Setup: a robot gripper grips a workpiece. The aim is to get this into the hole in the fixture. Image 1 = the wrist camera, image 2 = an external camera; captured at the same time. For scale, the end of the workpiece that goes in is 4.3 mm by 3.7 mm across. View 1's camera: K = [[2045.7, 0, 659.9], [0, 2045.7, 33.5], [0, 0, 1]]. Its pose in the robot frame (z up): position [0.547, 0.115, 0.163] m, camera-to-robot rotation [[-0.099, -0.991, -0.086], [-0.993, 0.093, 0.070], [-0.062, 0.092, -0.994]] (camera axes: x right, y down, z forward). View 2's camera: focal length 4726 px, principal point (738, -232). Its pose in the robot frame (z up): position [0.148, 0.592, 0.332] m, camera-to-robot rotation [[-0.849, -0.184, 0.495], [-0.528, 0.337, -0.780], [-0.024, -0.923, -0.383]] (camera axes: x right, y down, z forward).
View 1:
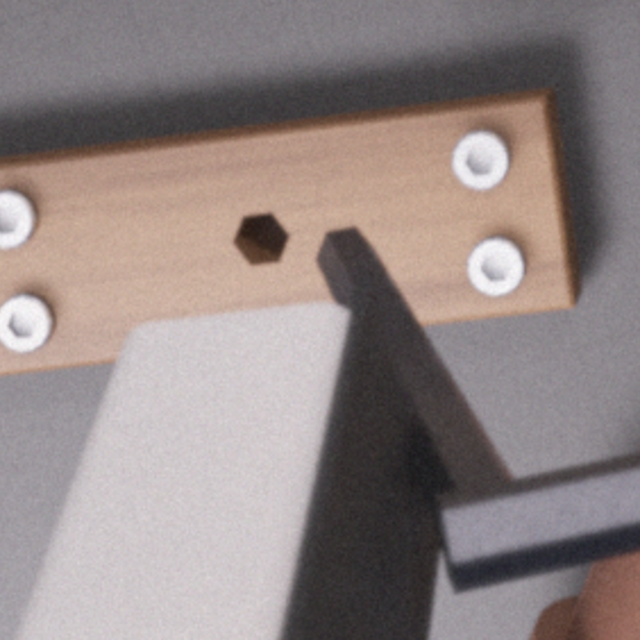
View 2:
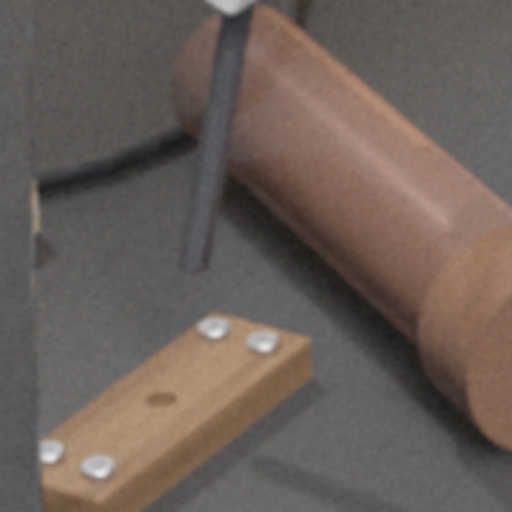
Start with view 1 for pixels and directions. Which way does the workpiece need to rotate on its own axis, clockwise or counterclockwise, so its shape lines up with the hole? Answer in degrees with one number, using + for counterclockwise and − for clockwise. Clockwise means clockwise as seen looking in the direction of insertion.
0
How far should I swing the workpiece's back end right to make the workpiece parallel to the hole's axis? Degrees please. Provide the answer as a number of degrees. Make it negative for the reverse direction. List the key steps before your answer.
Tip at (344, 253)
50 mm back along its center line: (461, 473)
If it were straight, that would be at (113, 466)
The difference has a component of 334.7 px right
At about 21.04 px/mm, that's 334.7 / 21.04 = 15.9 mm
Its back end leans asin(15.9 / 50) = 19° that way, so its tip points left
=> -19
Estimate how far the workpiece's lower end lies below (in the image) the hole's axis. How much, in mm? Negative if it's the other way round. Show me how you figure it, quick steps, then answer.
Tip at (344, 253), hole at (261, 239)
Gap along the axis ≈ 15.2 mm
Pushed straight in, it lands at (386, 214)
Its miss has a component of 26.2 px up in the image
Scale that way ≈ 12.6 px/mm
Offset = 26.2 / 12.6 = 2.1 mm
=> -2.1
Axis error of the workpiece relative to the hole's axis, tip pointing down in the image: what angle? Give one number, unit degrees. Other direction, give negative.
-1
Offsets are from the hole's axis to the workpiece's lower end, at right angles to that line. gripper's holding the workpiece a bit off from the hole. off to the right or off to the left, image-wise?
to the right
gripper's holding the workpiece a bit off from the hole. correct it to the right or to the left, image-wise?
to the left
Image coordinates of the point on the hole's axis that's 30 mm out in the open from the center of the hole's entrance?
(141, 329)
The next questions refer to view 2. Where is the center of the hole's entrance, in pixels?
(160, 399)
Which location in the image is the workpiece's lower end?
(192, 269)
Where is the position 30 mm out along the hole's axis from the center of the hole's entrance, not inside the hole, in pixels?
(145, 205)
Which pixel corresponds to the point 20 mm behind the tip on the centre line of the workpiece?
(217, 129)
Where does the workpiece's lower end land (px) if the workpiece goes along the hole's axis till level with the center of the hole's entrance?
(200, 365)
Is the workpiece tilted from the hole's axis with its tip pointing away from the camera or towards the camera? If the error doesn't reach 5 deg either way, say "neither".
towards
